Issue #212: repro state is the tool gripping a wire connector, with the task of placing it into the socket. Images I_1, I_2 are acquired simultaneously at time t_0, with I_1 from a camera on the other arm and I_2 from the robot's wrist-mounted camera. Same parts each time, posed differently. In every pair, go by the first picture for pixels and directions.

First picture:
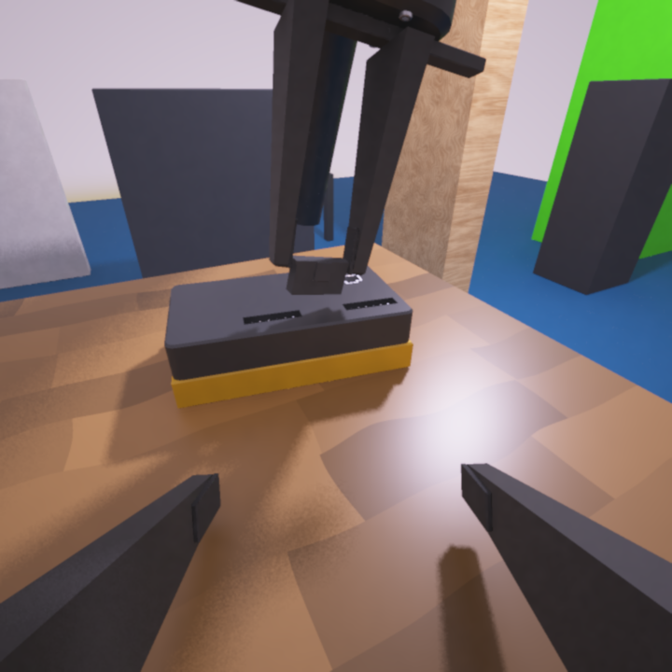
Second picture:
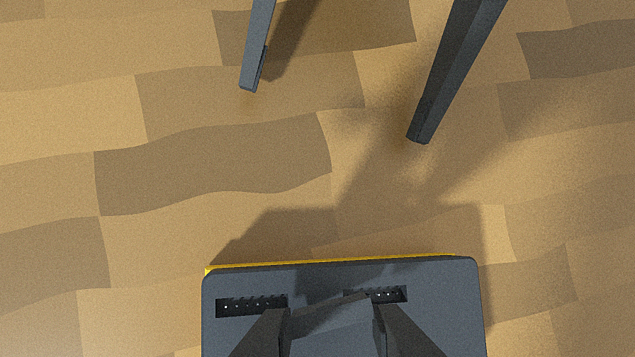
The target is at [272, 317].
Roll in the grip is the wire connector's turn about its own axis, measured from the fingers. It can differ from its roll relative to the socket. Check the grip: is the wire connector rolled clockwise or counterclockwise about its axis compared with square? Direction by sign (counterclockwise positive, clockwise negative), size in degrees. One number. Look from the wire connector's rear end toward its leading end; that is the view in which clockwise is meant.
12
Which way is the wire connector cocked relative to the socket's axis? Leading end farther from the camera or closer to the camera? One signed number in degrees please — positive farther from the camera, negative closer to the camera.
-3
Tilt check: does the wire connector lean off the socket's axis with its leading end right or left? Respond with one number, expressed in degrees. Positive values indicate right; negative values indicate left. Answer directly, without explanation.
-13
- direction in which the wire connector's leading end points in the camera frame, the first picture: [-0.21, 0.86, 0.46]

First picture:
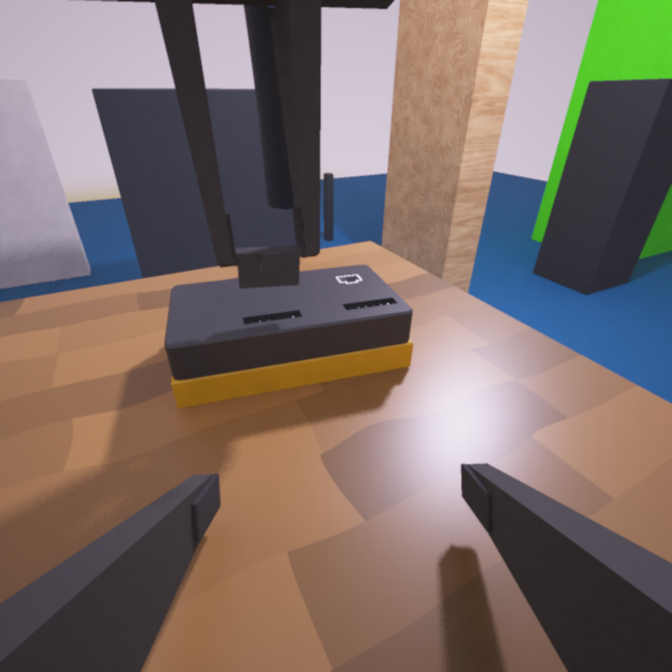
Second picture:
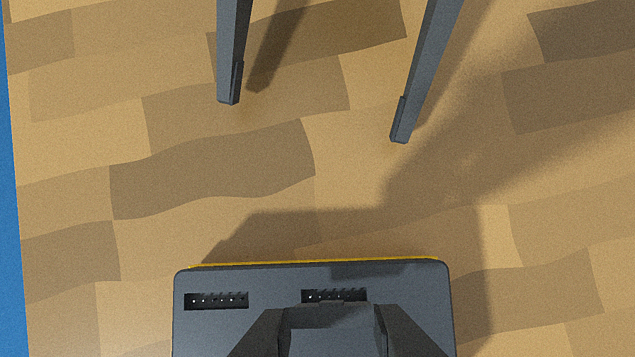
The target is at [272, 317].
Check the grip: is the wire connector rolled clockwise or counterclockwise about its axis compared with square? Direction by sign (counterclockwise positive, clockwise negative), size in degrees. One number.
0
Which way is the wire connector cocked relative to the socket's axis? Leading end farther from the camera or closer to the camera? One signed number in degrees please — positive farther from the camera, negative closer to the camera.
3
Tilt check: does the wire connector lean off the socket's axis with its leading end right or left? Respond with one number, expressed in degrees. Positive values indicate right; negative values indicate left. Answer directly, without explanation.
-4
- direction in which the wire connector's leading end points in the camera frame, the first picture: [-0.08, 0.82, 0.56]

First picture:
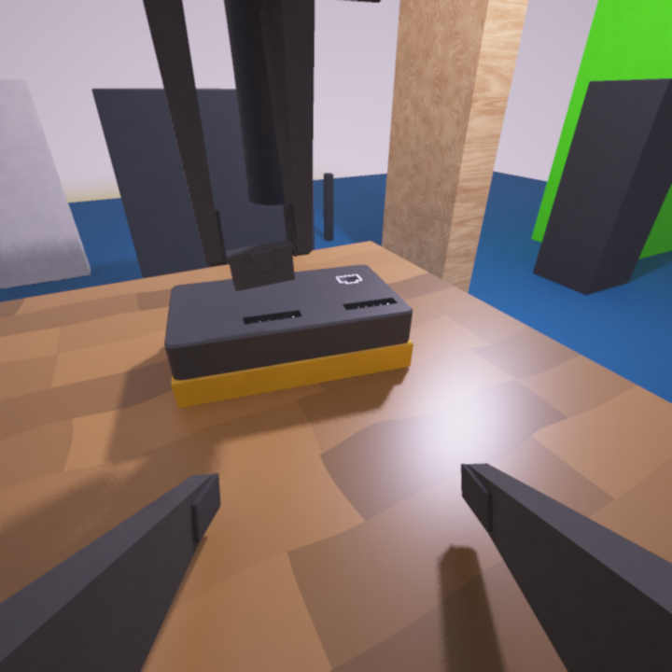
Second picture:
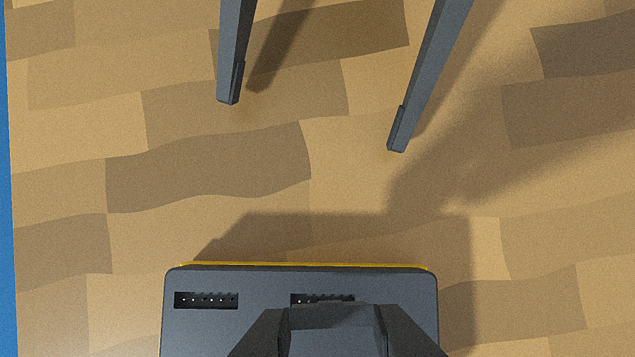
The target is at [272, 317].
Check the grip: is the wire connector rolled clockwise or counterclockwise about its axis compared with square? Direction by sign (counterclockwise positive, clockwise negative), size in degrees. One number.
0
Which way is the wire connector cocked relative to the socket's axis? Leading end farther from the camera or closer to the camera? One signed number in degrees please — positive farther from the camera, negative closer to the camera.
5
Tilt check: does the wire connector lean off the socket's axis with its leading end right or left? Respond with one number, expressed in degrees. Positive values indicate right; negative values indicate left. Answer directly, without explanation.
3
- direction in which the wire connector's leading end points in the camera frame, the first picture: [0.04, 0.80, 0.60]

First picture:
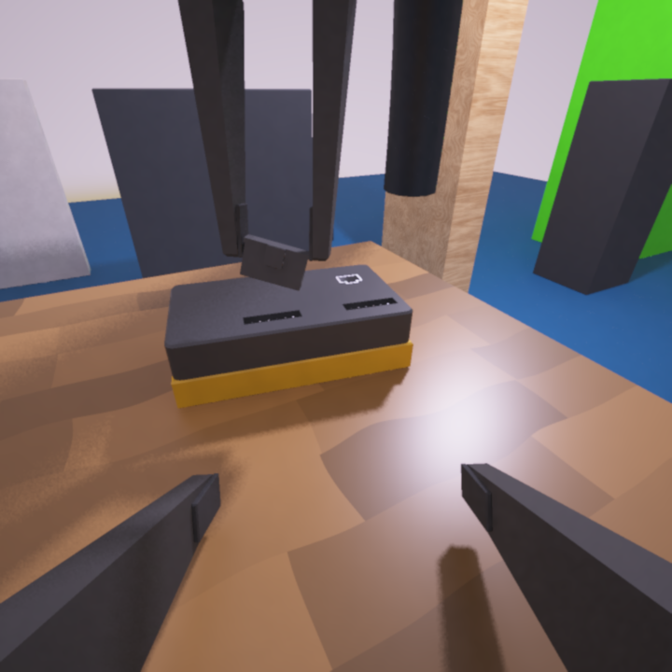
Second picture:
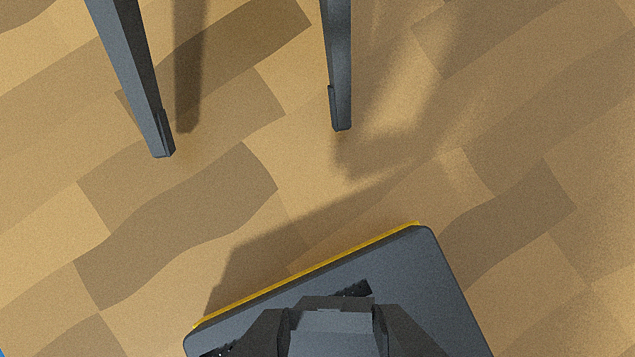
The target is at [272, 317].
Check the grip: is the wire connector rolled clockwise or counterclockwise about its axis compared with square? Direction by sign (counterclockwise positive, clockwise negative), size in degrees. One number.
1
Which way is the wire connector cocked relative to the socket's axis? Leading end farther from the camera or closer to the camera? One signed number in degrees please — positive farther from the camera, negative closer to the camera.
-3
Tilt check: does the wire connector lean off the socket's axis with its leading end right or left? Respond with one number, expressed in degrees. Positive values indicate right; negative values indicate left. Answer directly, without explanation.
-15
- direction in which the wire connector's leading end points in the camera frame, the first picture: [-0.25, 0.87, 0.43]

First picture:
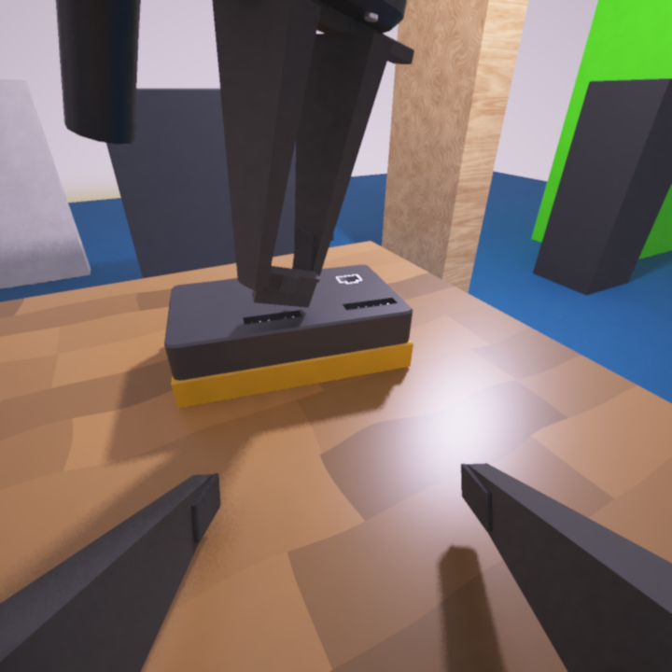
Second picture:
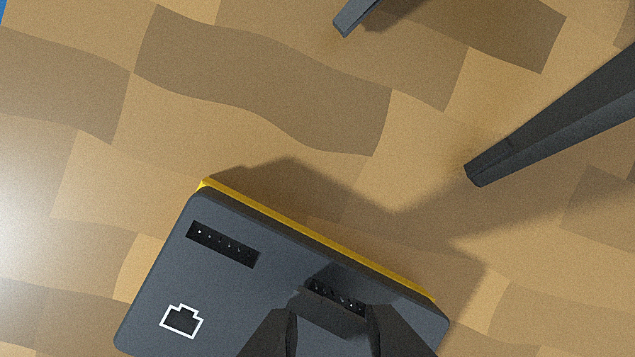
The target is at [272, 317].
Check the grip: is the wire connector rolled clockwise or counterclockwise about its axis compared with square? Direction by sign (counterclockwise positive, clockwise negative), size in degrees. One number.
-29
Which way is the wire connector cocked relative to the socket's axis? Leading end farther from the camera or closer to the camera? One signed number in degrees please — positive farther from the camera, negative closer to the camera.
7
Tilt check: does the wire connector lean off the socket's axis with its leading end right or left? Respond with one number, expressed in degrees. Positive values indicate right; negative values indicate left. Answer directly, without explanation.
-17
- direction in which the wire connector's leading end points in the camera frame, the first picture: [-0.30, 0.77, 0.57]

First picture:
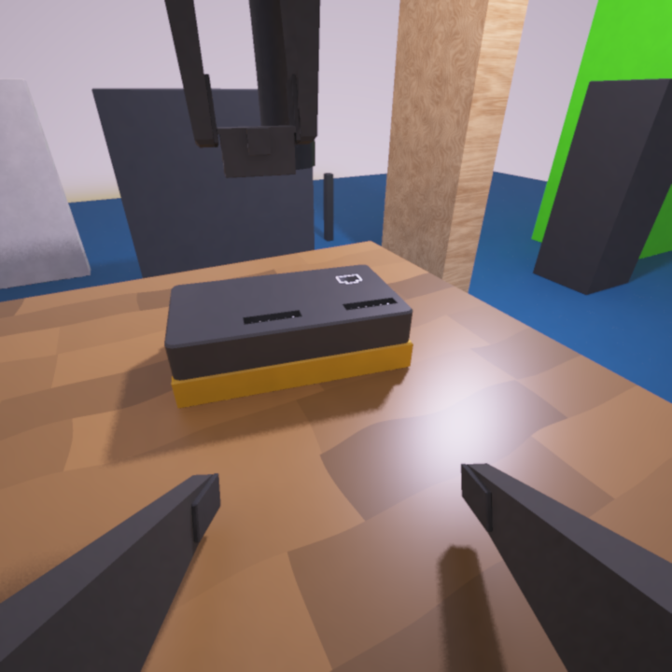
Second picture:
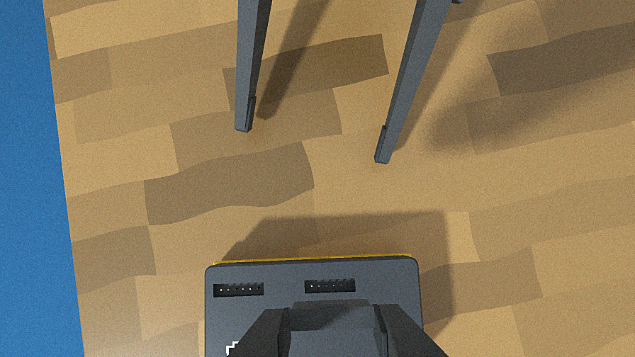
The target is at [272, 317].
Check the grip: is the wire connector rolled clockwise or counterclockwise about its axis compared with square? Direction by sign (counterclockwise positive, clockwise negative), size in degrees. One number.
0
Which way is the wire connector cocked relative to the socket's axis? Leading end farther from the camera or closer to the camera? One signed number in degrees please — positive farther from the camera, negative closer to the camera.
0
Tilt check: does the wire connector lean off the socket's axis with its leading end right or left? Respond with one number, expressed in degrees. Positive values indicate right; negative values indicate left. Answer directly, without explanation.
0
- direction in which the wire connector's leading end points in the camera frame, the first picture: [0.00, 0.85, 0.53]
